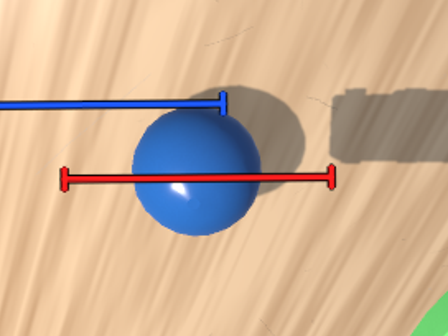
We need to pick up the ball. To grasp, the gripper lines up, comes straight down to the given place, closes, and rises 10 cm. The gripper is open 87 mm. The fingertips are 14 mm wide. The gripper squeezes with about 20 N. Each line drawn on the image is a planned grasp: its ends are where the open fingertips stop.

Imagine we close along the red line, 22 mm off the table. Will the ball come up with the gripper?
Yes.
